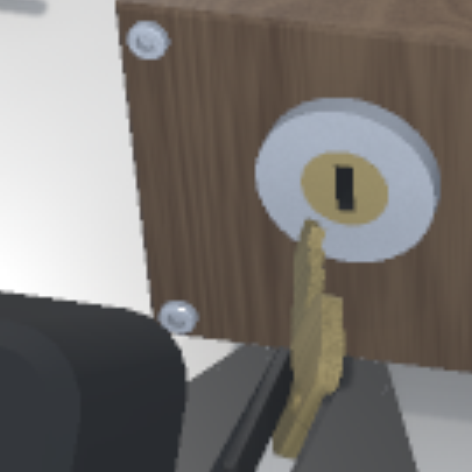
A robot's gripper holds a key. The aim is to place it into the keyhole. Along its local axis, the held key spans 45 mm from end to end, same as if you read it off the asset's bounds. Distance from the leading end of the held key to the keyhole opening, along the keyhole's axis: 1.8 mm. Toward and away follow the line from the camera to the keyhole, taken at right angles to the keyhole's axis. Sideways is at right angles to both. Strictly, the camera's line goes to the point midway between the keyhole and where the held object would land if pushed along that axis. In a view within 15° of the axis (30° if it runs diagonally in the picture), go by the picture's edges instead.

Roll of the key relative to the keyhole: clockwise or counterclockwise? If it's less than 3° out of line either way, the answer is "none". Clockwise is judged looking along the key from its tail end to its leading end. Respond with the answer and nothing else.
clockwise

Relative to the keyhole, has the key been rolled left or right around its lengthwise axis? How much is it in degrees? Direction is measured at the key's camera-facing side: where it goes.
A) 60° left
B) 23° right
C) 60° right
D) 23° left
B

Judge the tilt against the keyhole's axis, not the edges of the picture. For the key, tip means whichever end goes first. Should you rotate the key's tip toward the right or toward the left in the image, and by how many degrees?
Toward the right, 15°

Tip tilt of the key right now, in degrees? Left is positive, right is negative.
+15°

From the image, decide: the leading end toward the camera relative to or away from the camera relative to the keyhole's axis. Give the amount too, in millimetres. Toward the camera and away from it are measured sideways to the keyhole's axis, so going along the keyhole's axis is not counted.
away, 8.4 mm

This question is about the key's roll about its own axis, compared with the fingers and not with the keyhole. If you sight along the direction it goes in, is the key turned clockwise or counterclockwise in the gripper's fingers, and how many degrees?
Clockwise, 23 degrees

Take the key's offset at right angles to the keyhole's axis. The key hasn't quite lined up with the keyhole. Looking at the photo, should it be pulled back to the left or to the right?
It should be pulled back to the right.

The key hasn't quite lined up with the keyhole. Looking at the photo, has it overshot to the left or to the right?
It has overshot to the left.
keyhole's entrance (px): (344, 188)
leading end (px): (310, 225)
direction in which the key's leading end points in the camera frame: [-0.15, -0.49, 0.86]
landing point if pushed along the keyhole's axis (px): (313, 219)
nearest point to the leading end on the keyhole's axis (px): (341, 195)
